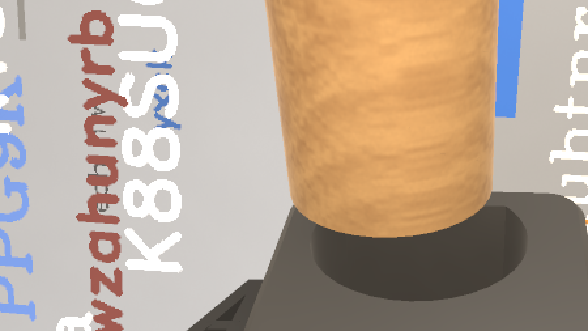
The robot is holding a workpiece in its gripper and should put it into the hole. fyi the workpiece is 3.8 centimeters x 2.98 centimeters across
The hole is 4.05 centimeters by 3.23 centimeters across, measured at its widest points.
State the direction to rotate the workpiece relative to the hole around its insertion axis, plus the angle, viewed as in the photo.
clockwise, 26°

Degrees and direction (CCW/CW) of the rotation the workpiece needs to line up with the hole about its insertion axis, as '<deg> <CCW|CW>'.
26 CW
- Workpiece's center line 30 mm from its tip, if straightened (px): [384, 22]
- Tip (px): [391, 183]
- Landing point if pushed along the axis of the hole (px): [393, 216]
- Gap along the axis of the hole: 7.0 mm
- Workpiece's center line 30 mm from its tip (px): [384, 22]

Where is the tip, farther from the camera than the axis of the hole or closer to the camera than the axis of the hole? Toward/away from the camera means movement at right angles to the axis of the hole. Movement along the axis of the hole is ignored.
Farther

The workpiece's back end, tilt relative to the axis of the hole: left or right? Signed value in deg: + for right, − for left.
0
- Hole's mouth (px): [419, 237]
